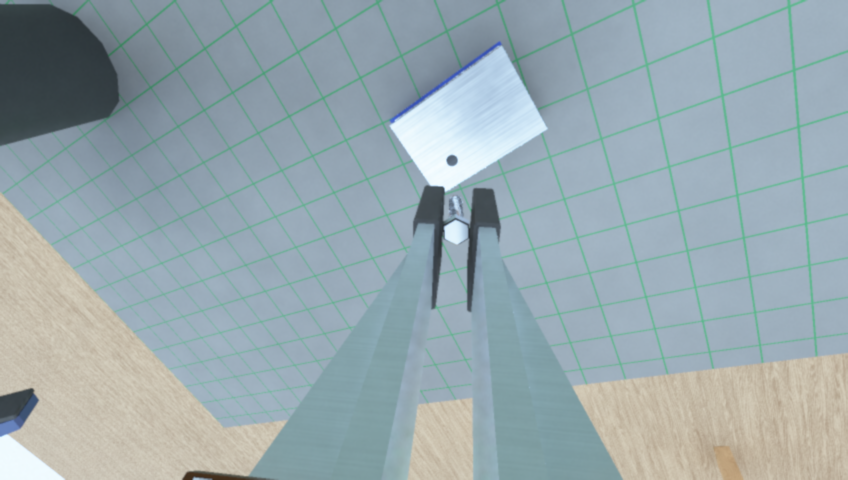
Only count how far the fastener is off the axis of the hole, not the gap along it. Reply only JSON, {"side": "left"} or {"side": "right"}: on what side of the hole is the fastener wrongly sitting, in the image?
{"side": "right"}

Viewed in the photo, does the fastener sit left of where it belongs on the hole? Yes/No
No

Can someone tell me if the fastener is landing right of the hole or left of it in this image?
It's landing right of it.

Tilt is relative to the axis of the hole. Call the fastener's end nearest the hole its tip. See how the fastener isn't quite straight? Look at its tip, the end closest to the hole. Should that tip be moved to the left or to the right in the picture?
Right

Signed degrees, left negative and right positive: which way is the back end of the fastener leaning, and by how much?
+2°

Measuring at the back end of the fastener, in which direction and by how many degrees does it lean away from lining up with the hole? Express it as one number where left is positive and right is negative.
-2°
